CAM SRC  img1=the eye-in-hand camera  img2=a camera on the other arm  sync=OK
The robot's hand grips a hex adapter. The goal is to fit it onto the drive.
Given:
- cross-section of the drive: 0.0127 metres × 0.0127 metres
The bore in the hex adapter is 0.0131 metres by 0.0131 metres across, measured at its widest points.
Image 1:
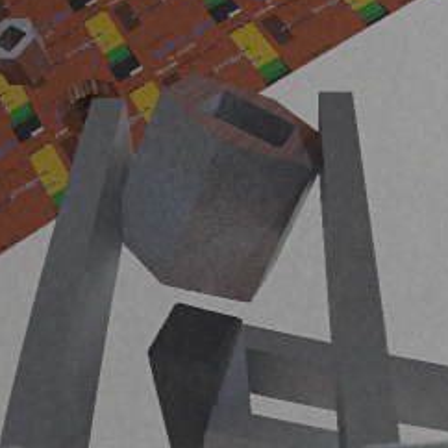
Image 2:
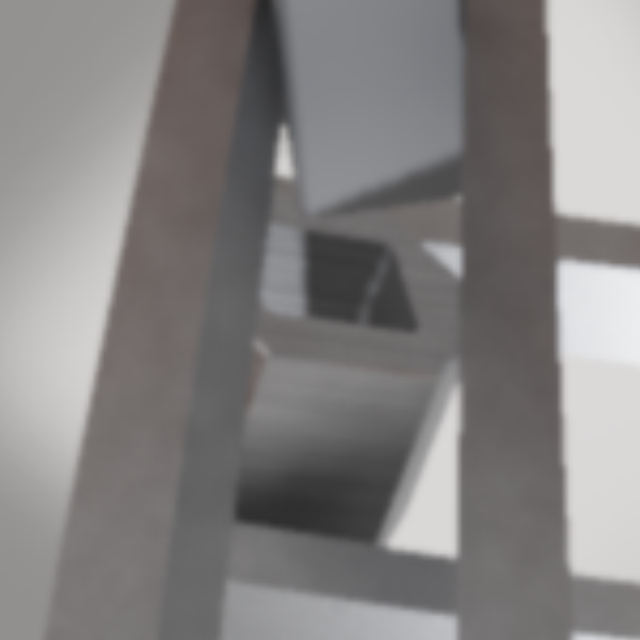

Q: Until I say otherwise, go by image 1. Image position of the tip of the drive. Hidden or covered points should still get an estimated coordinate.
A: [194, 333]
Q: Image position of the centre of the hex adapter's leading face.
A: [193, 249]
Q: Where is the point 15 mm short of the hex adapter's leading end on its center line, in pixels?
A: [228, 168]
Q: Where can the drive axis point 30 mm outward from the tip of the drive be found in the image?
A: [173, 195]
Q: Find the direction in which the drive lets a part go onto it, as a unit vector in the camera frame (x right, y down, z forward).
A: [-0.01, 0.80, 0.61]
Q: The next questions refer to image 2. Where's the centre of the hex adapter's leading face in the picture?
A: [331, 275]
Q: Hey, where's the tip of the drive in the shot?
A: [373, 149]
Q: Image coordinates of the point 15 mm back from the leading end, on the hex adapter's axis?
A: [283, 417]
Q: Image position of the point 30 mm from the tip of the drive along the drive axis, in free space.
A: [386, 366]
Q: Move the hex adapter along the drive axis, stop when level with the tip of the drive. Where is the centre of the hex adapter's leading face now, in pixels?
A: [320, 154]
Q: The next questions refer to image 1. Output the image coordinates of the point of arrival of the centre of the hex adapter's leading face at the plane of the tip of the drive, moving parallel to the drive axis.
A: [202, 315]
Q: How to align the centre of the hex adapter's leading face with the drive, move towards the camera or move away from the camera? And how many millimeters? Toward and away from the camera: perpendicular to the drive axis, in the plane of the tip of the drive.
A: 3.6 mm towards
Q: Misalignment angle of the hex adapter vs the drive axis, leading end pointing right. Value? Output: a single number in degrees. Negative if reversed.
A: -27
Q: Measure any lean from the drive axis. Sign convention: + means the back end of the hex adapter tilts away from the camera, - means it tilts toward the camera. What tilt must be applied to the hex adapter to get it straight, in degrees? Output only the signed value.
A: -11
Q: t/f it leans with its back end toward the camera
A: false
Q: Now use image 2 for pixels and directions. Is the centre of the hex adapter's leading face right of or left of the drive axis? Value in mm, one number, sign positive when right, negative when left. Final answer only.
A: -4.0
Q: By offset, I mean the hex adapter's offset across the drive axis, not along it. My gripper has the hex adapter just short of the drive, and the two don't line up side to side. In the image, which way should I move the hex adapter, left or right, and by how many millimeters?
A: Right, 4.0 mm
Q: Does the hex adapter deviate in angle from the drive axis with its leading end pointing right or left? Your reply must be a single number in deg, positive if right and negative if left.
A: 20
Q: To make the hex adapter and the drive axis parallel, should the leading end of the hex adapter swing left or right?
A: left
